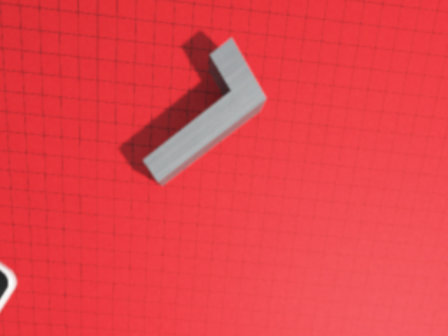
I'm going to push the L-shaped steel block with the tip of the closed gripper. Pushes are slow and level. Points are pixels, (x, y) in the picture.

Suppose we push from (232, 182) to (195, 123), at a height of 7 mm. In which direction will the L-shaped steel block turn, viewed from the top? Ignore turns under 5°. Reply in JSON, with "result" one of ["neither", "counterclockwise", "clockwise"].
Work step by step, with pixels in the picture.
In the picture, it goes mostly up.
The center of mass is at (209, 121).
The push's line passes left of the center of mass.
Pushing up, left of the center of mass, turns it clockwise.
Answer: {"result": "clockwise"}
